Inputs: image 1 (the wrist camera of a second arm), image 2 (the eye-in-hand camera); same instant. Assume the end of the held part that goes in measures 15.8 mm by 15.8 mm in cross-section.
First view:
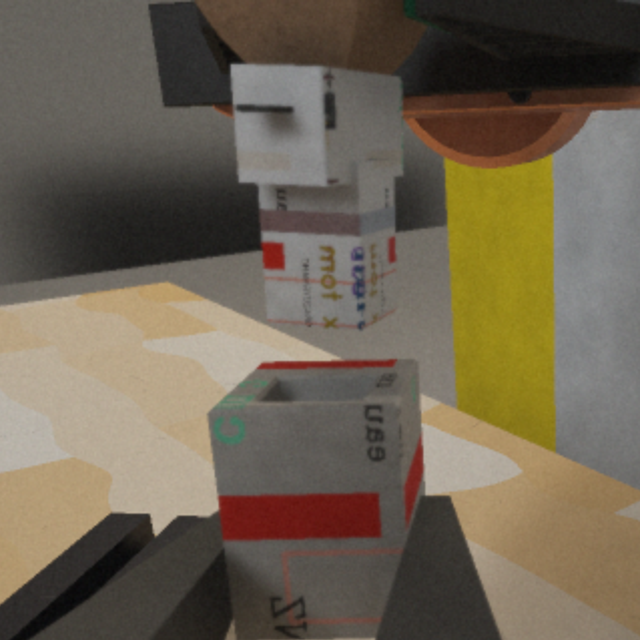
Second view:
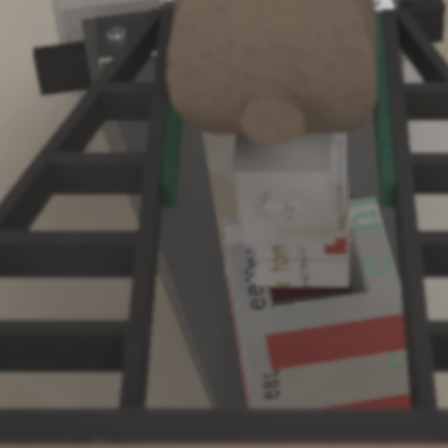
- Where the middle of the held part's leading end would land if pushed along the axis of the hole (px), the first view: (339, 379)
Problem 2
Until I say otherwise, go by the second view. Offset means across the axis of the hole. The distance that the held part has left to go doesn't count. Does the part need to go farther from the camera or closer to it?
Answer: Farther from the camera, by 6 mm.
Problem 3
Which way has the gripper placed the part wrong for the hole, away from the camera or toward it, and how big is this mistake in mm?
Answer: Toward the camera, 6 mm.
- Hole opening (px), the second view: (311, 260)
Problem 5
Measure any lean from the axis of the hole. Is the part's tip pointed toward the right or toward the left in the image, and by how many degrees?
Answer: Toward the right, 2°
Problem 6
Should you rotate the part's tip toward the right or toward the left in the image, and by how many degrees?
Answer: Toward the left, 2°
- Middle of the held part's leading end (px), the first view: (334, 318)
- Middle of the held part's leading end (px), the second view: (301, 249)
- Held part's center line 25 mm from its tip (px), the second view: (292, 145)
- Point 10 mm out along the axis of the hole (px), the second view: (310, 222)
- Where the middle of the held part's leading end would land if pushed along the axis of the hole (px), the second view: (302, 287)
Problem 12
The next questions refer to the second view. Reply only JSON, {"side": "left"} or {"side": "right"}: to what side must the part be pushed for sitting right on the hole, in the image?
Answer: {"side": "right"}
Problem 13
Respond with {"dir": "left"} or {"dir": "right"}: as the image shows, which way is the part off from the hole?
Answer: {"dir": "left"}
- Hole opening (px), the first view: (318, 387)
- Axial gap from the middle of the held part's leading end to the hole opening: 10 mm
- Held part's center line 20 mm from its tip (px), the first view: (329, 191)
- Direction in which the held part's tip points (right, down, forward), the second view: [0.07, 0.74, 0.67]
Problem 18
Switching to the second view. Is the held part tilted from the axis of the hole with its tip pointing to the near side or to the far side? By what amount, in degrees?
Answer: 0 degrees
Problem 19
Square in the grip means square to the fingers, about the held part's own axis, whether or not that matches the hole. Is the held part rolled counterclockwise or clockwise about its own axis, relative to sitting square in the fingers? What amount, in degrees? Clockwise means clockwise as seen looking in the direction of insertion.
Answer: 3 degrees clockwise
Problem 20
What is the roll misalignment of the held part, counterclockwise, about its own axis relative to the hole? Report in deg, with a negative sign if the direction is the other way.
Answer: -12
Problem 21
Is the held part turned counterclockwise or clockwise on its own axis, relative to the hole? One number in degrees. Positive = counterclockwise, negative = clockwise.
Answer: -12
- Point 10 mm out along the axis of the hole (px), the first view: (312, 325)
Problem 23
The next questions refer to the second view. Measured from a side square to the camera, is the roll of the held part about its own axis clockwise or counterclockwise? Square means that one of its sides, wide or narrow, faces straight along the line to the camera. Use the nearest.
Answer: Clockwise
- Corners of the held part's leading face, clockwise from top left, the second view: (259, 214), (347, 214), (346, 286), (253, 286)
